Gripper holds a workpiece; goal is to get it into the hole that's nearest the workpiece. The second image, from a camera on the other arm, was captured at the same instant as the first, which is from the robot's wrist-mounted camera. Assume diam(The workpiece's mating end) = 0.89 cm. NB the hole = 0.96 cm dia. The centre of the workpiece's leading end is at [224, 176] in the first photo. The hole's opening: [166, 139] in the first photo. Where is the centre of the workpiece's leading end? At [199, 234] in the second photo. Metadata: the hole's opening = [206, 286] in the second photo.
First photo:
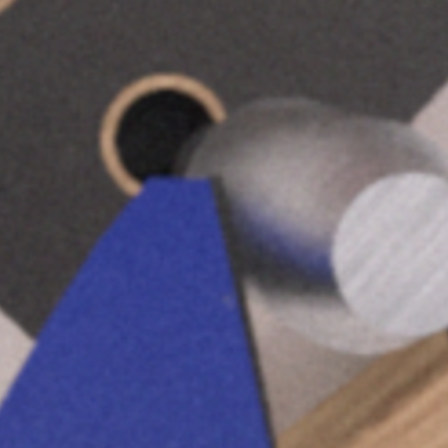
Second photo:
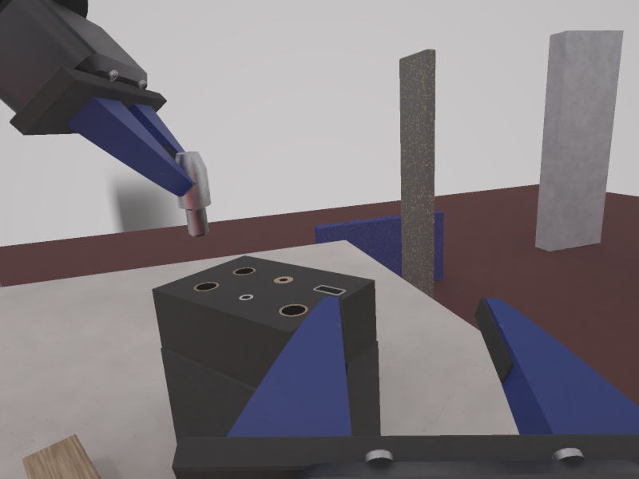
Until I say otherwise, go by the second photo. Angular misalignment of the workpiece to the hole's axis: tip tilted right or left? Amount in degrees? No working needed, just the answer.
0 deg
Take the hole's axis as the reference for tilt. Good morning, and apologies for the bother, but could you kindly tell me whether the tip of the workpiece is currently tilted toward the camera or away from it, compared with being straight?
Away
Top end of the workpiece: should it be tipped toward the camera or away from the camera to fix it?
away
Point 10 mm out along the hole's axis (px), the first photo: [186, 152]
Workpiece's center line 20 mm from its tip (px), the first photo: [312, 212]
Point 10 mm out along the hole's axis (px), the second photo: [203, 266]
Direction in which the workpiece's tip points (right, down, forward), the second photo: [0.04, 0.94, 0.33]
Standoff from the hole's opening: 0.0254 m
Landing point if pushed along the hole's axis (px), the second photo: [206, 286]
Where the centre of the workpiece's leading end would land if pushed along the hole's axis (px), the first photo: [166, 139]
